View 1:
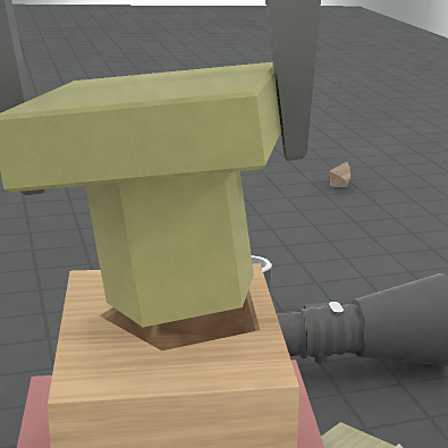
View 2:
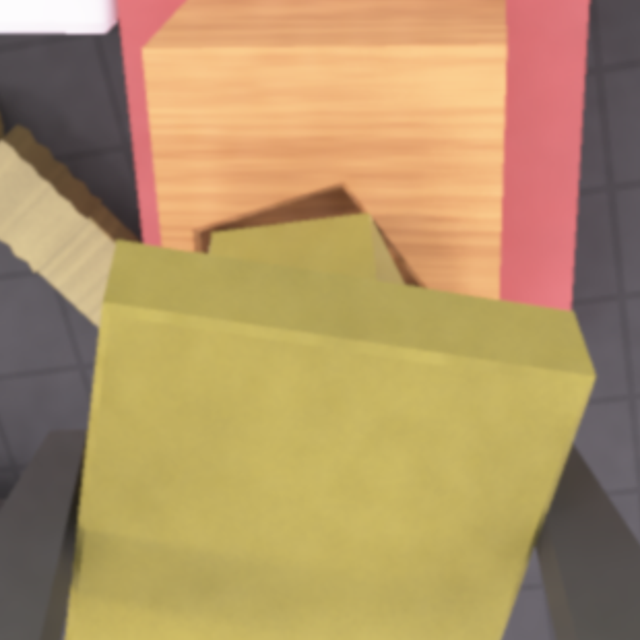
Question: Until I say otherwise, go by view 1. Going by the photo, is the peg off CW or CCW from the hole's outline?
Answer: It's off 13° CW.
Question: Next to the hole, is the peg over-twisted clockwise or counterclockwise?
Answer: clockwise
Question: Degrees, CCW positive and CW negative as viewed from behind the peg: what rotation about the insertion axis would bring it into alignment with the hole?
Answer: 13°
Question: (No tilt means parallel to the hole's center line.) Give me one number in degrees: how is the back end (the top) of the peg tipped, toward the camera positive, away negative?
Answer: -5°
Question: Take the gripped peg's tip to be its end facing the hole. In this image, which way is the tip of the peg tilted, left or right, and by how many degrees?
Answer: Right, 8 degrees
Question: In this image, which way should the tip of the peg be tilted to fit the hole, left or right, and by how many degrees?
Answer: Left, 8 degrees
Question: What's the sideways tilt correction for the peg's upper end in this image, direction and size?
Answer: Right, 8°
